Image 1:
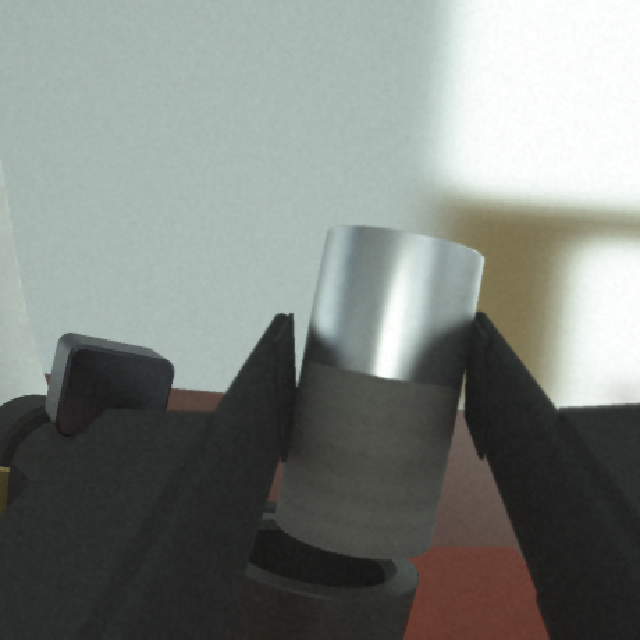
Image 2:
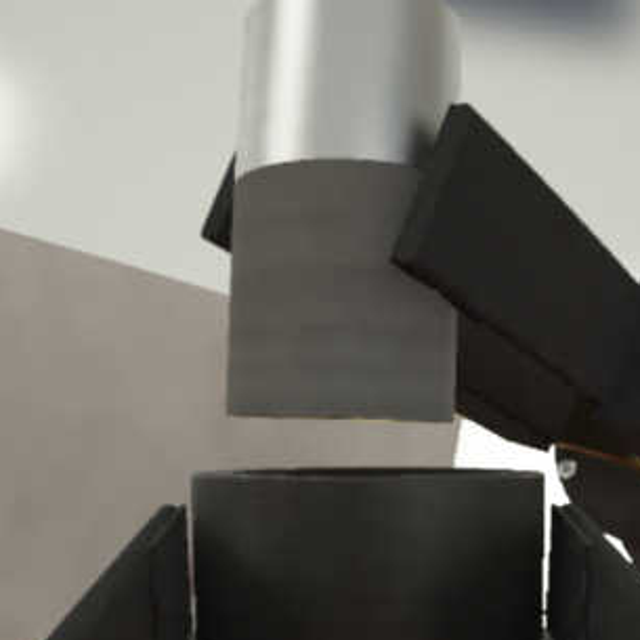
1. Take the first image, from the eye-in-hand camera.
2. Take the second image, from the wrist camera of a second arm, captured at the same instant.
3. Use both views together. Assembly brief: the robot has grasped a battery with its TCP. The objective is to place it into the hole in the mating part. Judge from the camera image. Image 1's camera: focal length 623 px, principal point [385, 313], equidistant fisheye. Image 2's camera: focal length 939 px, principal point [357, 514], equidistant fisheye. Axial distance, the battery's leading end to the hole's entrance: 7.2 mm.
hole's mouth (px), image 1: [310, 550]
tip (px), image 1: [352, 531]
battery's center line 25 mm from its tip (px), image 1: [374, 416]
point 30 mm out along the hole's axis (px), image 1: [339, 418]
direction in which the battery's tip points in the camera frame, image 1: [-0.18, 0.98, -0.05]
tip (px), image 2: [339, 420]
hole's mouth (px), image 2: [368, 471]
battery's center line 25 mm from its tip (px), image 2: [345, 249]
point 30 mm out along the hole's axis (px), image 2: [366, 254]
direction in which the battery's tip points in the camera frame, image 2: [-0.03, 0.99, 0.10]
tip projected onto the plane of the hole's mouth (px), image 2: [340, 469]
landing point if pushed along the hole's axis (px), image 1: [345, 562]
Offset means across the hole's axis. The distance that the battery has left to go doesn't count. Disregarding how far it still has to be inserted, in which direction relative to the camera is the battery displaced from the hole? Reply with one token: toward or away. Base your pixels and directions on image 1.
toward
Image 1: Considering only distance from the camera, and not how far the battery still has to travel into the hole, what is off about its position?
It is too close to the camera
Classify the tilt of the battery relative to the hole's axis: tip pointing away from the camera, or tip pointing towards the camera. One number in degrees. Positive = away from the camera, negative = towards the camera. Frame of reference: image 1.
1
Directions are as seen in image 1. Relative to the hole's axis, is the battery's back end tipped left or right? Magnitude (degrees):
2 degrees left
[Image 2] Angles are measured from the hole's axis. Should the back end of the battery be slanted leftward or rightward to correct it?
It should be slanted leftward.
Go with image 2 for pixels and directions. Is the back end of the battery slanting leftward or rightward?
It slants rightward.
